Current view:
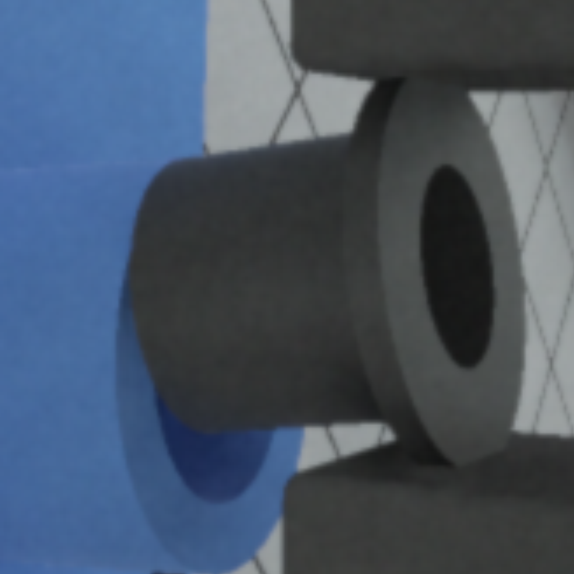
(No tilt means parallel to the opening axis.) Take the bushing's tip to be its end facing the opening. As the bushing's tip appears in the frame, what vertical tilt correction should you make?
Tip tilted up
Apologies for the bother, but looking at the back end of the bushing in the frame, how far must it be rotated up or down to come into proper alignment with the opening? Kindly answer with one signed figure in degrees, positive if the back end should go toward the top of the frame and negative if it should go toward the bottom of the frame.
-4°
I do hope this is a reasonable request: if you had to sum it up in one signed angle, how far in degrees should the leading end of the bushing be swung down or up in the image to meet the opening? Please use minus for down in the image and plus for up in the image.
+4°
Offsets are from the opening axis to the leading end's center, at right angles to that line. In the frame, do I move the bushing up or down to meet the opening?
down
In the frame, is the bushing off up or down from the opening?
up
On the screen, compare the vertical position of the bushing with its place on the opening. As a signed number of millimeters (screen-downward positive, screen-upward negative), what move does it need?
+4.4 mm
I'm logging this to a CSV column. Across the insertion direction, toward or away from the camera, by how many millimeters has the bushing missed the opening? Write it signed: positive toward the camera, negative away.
4.3
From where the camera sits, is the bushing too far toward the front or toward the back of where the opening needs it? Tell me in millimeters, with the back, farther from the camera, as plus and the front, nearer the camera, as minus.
-4.3 mm
